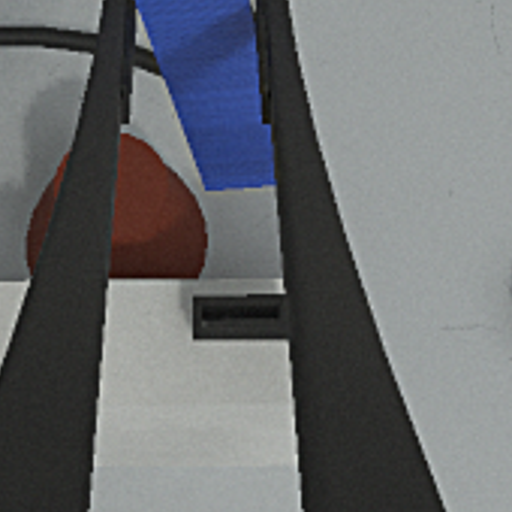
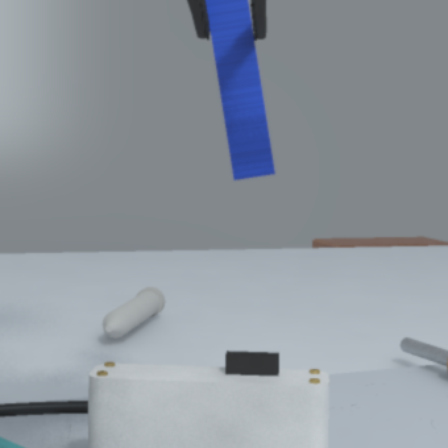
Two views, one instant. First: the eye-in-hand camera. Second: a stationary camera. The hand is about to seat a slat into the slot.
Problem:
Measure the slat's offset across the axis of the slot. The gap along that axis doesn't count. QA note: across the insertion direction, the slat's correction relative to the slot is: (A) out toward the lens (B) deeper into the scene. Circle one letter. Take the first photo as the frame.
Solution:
B

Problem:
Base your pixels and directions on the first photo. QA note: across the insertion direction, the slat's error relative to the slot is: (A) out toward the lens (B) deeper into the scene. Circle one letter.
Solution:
A

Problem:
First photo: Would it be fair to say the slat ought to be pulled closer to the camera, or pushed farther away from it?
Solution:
pushed

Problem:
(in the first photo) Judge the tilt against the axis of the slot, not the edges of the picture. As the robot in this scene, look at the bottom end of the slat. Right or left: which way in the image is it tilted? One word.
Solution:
right

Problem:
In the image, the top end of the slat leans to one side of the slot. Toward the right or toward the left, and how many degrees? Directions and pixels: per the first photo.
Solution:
Toward the left, 10°

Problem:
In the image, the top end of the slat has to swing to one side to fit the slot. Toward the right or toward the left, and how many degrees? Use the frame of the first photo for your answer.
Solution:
Toward the right, 10°
